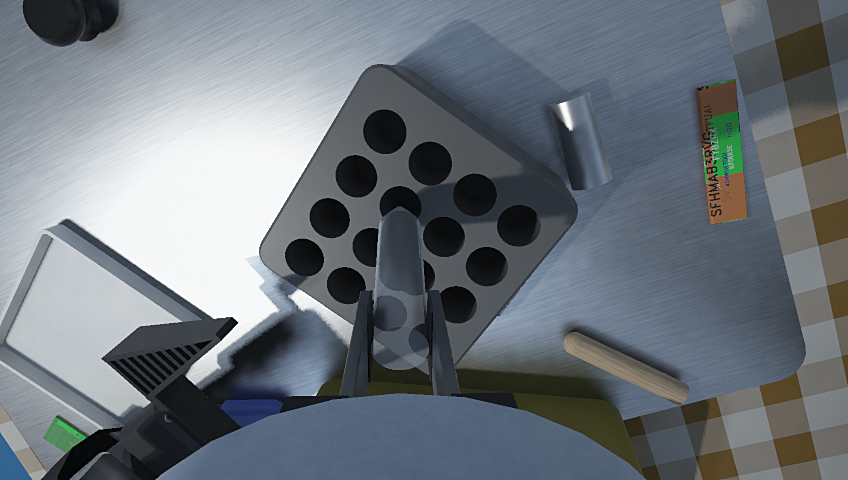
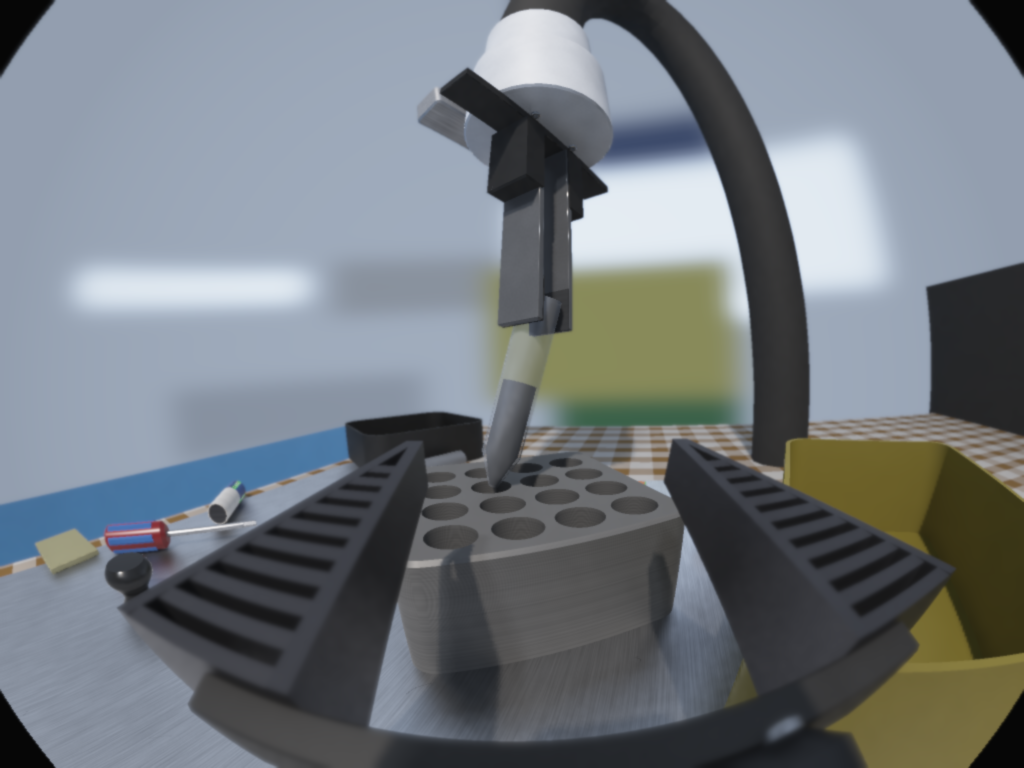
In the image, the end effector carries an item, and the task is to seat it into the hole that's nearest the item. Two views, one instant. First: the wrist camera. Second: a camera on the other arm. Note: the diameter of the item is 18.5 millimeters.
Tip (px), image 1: (399, 210)
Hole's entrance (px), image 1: (400, 207)
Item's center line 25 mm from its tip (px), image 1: (399, 238)
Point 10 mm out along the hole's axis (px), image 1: (396, 212)
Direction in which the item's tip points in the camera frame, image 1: [-0.04, -0.53, 0.85]
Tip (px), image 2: (493, 485)
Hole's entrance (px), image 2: (491, 486)
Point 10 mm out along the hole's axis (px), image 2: (490, 467)
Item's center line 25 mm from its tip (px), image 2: (505, 437)
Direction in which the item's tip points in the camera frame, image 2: [-0.25, 0.96, 0.10]
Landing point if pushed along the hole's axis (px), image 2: (493, 487)
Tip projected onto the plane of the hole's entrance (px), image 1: (400, 210)
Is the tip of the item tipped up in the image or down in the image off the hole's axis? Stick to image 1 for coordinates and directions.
Up
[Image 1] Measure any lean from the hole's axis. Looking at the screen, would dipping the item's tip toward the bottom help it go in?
Yes
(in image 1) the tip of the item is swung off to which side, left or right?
left
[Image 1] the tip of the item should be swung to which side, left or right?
right
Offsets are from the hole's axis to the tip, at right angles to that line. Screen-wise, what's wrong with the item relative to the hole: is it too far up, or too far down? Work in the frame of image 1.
It's too far down on the screen.
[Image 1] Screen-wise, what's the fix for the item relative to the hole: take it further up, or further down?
Take it further up on the screen.
